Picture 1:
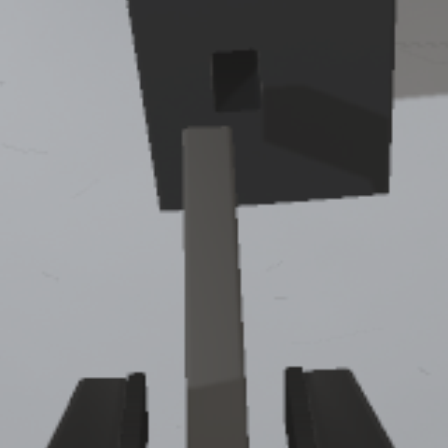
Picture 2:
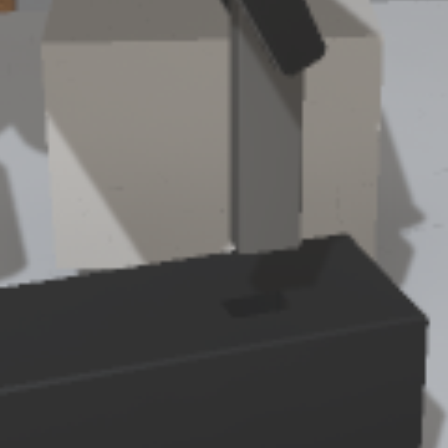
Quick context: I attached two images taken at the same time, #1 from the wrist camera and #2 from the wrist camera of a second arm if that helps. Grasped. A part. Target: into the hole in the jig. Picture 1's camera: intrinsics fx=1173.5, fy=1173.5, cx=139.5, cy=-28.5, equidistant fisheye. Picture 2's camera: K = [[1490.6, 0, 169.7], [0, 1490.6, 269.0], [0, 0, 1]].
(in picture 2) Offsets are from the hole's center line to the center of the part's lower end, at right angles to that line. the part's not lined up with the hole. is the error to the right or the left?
to the right
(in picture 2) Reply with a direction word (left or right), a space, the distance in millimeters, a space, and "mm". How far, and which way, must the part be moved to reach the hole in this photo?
left 1.1 mm
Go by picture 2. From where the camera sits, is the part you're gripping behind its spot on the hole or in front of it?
In front
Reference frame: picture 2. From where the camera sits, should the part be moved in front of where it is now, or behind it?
behind
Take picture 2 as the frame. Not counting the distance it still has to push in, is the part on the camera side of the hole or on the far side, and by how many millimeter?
On the camera side, 3.1 mm.
